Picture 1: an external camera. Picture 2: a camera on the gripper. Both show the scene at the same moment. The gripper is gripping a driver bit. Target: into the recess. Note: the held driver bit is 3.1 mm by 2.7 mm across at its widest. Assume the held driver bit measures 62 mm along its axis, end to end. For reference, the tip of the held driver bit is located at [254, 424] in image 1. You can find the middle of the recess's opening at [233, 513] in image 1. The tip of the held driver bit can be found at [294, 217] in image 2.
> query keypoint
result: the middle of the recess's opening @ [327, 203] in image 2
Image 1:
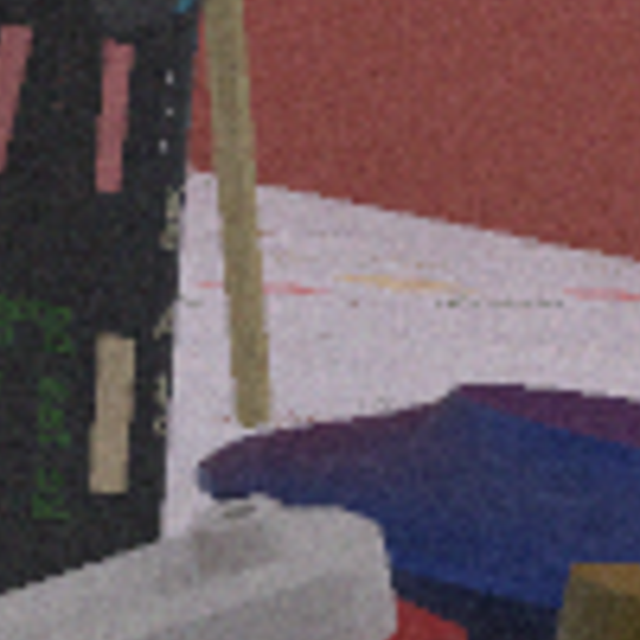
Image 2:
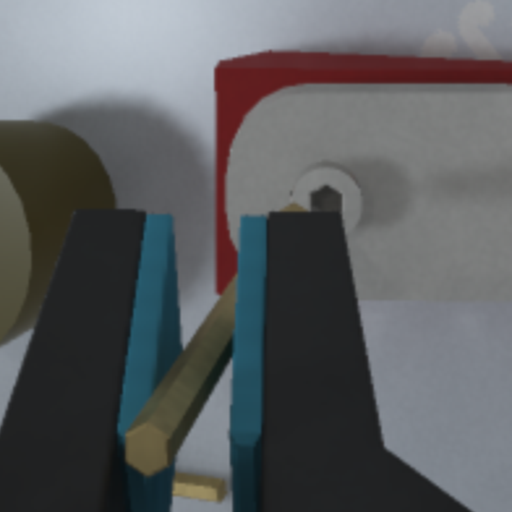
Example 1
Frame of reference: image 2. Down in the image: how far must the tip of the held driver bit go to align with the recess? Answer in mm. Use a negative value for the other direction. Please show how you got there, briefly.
Tip at [294, 217], recess at [327, 203]
Gap along the axis ≈ 6.5 mm
Pushed straight in, it lands at [295, 203]
Its miss has a component of 0.5 px down in the image
Scale that way ≈ 9.5 px/mm
Offset = 0.5 / 9.5 = 0.1 mm
Answer: -0.1
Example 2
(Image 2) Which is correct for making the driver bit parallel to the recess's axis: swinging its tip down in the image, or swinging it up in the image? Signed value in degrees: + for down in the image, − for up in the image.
0
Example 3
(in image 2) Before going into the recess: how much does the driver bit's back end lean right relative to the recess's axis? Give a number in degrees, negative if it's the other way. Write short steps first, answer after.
Tip at [294, 217]
50 mm back along its center line: [190, 381]
If it were straight, that would be at [288, 386]
The difference has a component of 98.7 px left
At about 15.17 px/mm, that's 98.7 / 15.17 = 6.5 mm
Its back end leans asin(6.5 / 50) = 7° that way, so its tip points right
Answer: -7
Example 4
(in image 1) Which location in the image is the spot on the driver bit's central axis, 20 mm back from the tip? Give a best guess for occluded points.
[235, 175]
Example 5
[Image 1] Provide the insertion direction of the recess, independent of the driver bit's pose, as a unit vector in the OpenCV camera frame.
[0.21, 0.87, 0.45]
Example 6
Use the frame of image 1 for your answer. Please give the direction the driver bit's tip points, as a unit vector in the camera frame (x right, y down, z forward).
[0.09, 0.90, 0.42]
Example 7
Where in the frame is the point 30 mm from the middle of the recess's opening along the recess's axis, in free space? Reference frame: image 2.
[332, 278]
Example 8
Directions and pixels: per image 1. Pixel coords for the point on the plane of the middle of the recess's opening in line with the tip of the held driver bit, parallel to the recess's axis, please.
[270, 500]
